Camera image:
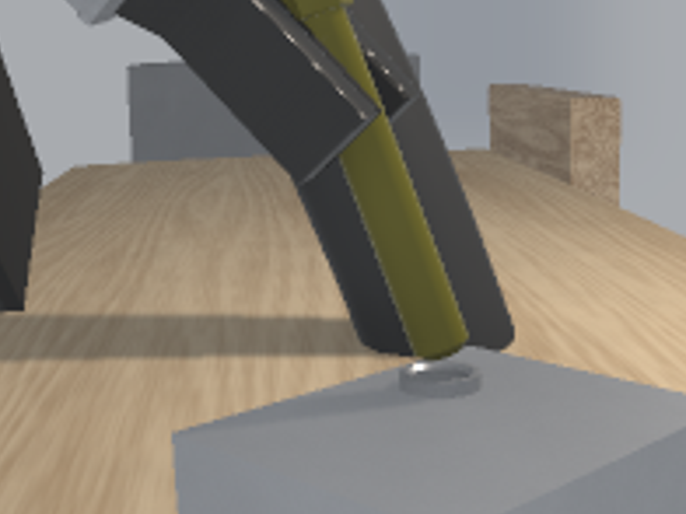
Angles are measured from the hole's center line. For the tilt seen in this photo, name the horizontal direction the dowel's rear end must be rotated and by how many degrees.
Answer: Right, 20°

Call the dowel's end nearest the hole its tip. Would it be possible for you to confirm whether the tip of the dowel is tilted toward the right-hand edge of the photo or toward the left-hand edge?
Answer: It is tilted toward the right-hand edge.
